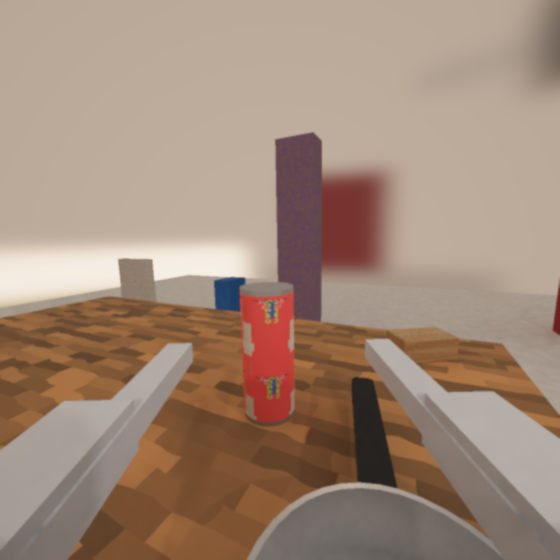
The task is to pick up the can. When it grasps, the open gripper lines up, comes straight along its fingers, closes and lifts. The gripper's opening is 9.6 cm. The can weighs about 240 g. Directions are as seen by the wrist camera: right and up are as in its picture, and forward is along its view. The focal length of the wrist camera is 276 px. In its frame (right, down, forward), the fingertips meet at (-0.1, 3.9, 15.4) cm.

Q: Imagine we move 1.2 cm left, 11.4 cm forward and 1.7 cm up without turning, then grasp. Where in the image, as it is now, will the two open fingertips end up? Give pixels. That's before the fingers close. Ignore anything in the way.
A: (217, 303) and (316, 301)

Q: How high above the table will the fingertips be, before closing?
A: 11.9 cm

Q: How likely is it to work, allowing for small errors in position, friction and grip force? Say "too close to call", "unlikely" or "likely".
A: too close to call

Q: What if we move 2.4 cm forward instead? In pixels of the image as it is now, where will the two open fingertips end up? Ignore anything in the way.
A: (204, 341) and (353, 338)

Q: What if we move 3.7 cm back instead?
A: (165, 374) and (391, 369)

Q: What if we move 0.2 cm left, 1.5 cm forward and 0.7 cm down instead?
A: (197, 357) and (354, 353)

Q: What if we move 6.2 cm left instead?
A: (81, 351) and (254, 348)

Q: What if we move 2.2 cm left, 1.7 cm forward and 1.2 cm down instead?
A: (165, 363) and (320, 360)

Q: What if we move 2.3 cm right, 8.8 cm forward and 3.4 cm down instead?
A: (251, 364) and (360, 362)

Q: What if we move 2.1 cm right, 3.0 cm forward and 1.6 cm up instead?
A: (239, 315) and (383, 312)

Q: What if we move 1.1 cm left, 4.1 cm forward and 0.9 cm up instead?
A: (196, 324) and (332, 321)
